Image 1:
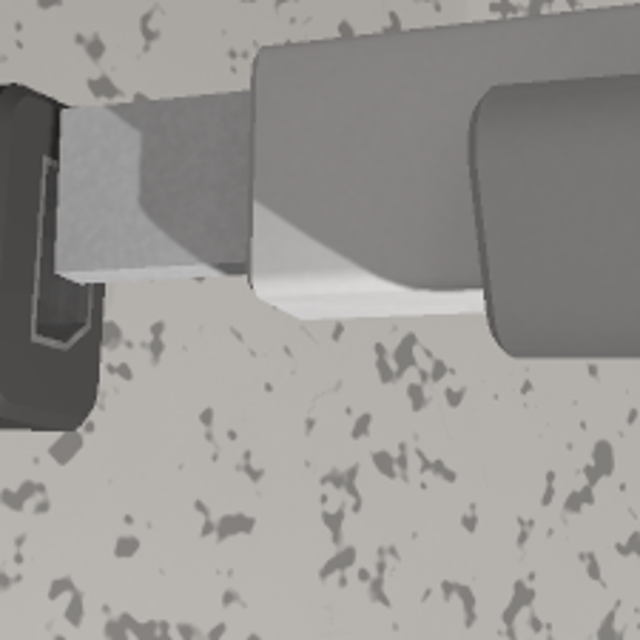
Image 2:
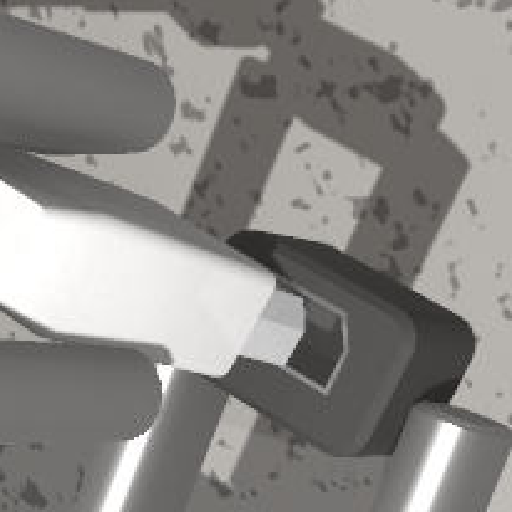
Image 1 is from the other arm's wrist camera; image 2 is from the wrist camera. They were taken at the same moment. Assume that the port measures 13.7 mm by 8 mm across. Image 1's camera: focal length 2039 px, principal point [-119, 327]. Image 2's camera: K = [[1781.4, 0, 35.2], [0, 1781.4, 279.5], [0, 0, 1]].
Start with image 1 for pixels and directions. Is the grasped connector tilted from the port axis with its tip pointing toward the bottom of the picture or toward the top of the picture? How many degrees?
Down, 1.3°
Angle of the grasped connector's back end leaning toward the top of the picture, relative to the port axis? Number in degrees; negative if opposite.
1.3
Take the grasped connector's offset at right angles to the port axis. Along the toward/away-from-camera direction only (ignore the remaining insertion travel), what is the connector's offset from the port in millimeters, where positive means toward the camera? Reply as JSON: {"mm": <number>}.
{"mm": -0.9}
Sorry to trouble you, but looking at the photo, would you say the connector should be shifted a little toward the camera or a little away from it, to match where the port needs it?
toward
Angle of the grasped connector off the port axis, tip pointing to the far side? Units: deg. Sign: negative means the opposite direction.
-4.9
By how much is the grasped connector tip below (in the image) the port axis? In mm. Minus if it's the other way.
-4.5
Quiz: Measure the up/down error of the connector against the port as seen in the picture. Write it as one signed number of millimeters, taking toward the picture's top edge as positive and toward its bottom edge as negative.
+4.5 mm
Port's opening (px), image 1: [65, 257]
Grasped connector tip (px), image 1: [76, 201]
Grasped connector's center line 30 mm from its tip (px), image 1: [445, 172]
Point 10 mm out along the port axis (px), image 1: [176, 253]
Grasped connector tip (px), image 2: [256, 308]
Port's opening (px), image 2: [291, 327]
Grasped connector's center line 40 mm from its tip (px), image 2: [68, 251]
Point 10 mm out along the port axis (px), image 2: [250, 324]
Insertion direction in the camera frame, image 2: [0.55, 0.06, 0.83]
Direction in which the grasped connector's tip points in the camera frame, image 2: [0.55, 0.15, 0.82]
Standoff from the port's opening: 0.6 mm
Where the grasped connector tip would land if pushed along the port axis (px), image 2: [258, 309]
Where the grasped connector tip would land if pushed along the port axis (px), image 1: [69, 201]
